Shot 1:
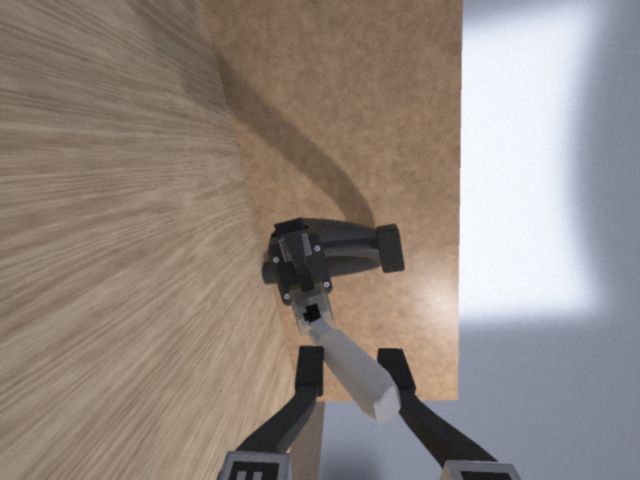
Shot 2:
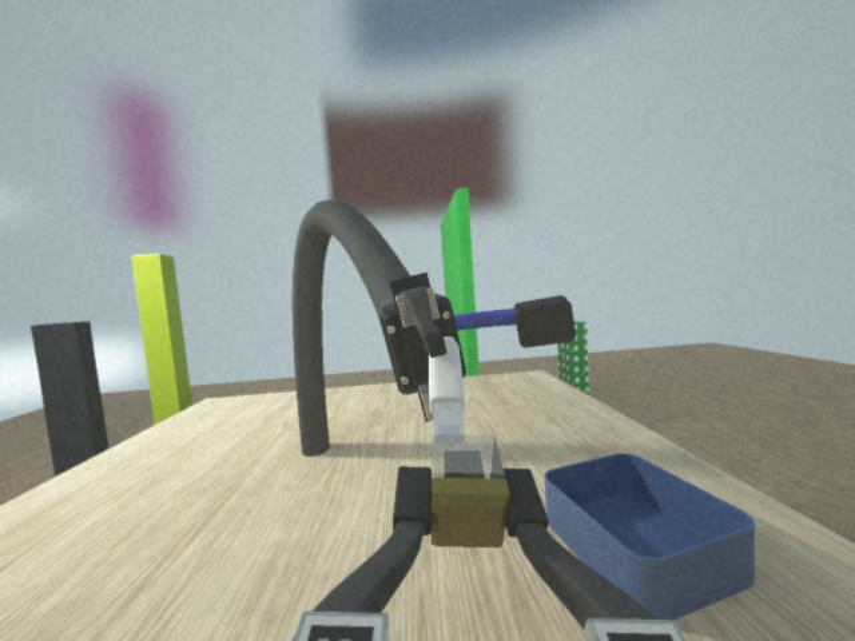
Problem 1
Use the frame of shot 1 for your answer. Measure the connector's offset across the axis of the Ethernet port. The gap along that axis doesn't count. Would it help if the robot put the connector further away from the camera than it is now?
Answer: No
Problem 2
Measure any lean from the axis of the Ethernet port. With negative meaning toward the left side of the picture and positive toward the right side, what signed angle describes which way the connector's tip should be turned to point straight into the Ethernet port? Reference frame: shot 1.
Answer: +15.7°
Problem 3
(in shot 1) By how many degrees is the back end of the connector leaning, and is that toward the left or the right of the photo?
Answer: 15.7°, toward the right.
